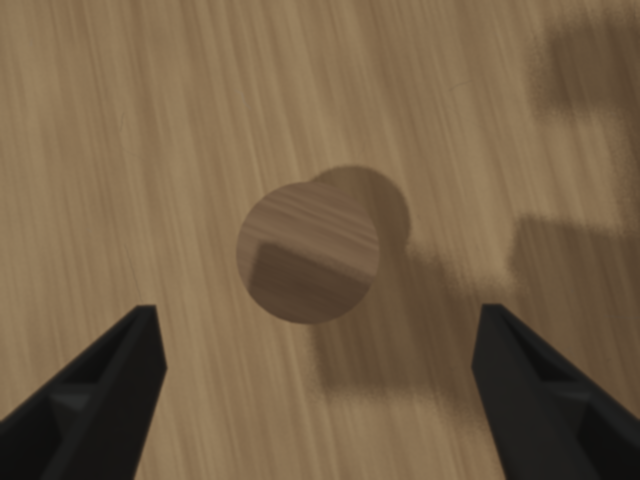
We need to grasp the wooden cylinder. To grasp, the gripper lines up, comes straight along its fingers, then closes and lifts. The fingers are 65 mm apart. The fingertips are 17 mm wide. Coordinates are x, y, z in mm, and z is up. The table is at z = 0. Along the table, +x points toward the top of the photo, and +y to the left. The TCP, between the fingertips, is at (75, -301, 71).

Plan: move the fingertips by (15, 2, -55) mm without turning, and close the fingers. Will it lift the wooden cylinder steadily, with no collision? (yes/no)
yes

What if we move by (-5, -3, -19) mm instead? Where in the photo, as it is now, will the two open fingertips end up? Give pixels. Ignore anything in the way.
(196, 352) and (465, 351)

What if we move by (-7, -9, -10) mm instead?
(215, 367) and (505, 366)

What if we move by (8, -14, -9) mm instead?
(236, 297) and (523, 296)

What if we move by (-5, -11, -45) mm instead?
(246, 344) and (471, 343)
